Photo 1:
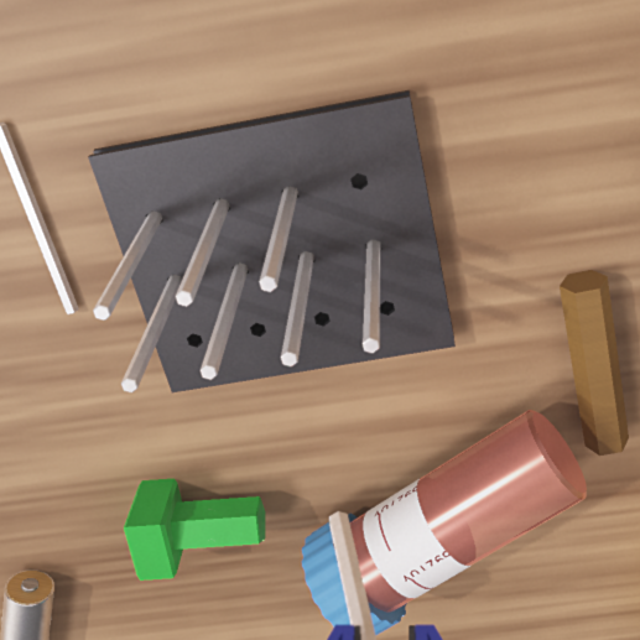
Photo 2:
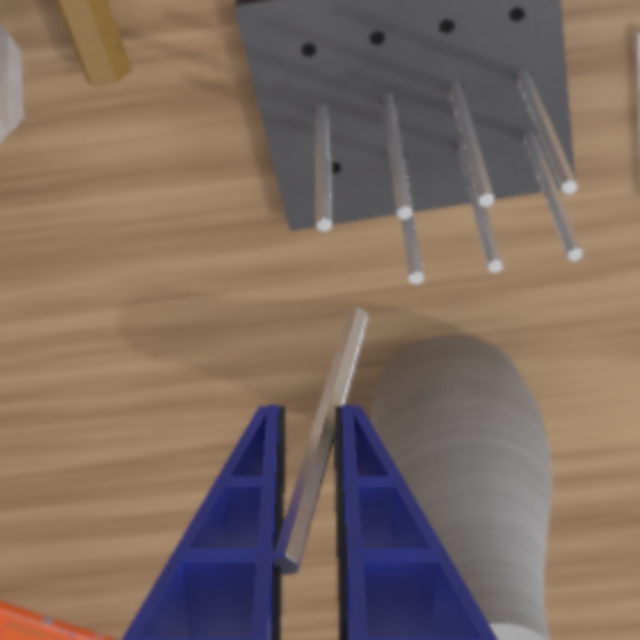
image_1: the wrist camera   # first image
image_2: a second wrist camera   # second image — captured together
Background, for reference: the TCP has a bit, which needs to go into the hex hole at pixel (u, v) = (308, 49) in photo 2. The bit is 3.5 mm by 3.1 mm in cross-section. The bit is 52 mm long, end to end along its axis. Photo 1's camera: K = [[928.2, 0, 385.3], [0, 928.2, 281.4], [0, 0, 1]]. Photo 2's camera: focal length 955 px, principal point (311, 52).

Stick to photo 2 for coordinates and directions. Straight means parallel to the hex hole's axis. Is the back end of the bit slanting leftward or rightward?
It slants leftward.
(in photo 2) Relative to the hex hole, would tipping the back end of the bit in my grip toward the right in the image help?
Yes
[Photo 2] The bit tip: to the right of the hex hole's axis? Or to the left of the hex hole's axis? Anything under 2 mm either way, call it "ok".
Right
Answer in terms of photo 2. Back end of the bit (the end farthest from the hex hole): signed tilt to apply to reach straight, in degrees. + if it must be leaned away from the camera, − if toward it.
8°
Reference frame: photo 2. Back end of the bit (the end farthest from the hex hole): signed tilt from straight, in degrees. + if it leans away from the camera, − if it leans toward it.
-8°
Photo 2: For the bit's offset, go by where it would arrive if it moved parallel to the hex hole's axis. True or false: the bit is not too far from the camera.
False
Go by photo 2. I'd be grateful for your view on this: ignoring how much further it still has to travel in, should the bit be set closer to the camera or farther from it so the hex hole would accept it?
closer
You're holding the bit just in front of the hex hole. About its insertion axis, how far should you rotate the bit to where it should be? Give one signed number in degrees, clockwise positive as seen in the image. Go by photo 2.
-11°
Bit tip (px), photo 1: (338, 517)
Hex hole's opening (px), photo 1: (386, 308)
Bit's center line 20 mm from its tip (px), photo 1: (360, 617)
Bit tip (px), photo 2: (357, 315)
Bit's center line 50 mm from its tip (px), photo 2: (288, 555)
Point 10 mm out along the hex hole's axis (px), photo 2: (308, 68)
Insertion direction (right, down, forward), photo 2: [0.00, -0.45, 0.89]
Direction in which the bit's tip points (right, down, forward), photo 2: [0.21, -0.32, 0.92]
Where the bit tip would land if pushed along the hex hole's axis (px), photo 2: (342, 73)
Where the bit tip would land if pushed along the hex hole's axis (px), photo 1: (353, 285)
